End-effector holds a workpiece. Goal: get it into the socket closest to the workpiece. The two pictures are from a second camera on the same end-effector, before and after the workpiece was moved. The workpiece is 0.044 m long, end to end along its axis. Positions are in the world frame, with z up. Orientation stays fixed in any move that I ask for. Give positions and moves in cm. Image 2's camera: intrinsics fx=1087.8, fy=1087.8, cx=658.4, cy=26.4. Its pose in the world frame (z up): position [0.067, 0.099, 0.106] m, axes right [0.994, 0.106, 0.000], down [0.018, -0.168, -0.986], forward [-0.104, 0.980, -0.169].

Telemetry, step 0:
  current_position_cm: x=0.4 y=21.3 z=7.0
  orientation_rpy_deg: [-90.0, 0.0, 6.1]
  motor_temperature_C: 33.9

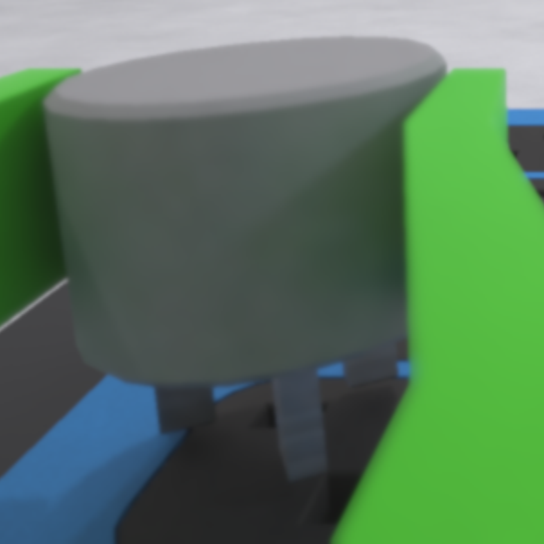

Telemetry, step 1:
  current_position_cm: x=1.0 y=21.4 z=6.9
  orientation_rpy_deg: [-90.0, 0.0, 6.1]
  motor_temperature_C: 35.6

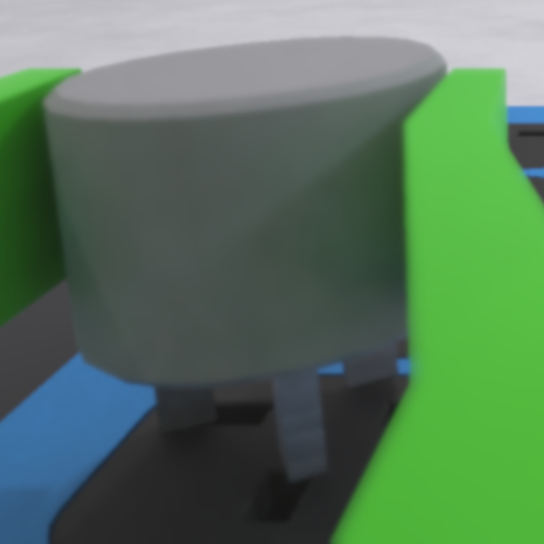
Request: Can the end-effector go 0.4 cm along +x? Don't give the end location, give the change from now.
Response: x=0.4 y=0.0 z=0.0

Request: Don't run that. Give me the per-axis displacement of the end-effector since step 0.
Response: x=0.6 y=0.1 z=-0.1

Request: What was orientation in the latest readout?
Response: [-90.0, 0.0, 6.1]
